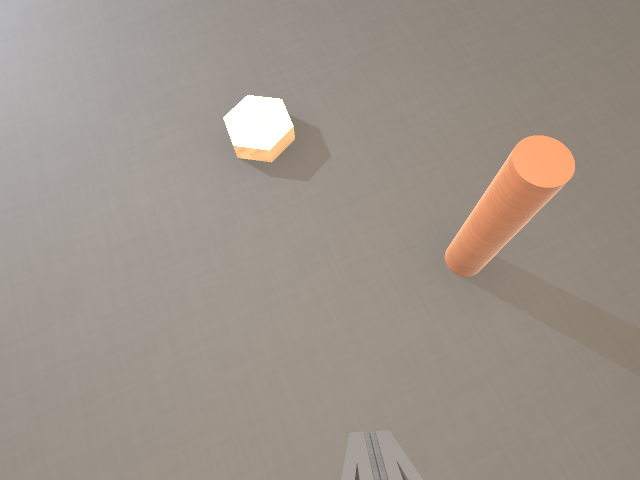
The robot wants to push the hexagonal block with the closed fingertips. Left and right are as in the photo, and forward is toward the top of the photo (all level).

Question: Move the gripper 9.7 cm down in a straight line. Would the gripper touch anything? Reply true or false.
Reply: false
